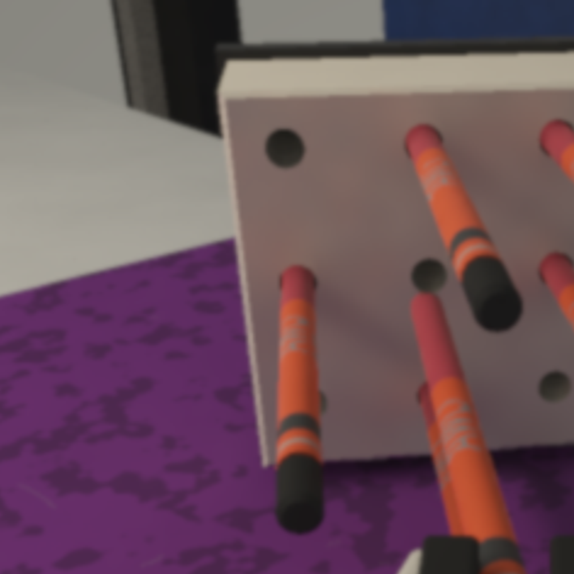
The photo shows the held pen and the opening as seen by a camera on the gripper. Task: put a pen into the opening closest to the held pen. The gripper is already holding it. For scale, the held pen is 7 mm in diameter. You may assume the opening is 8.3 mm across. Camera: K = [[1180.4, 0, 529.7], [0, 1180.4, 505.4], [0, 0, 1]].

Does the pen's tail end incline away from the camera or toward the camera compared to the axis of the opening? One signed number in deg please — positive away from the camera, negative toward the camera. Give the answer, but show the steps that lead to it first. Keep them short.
If it were straight, the pen would be seen about 19° from end-on
It's seen about 19° from end-on
Its tail end leans 19 - 19 = 0°
Answer: 0

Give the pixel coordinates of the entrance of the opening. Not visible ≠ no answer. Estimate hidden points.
(429, 276)

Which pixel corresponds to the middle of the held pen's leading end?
(422, 292)

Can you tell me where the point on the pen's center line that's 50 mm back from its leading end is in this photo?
(445, 377)

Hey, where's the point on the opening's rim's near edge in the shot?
(424, 259)

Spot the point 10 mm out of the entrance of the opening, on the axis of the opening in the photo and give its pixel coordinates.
(433, 290)

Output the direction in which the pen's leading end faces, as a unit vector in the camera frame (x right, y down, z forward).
[-0.17, -0.48, 0.86]

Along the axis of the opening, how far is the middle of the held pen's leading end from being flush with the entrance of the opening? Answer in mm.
4.4 mm

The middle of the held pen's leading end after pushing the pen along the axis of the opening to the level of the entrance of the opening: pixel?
(420, 285)
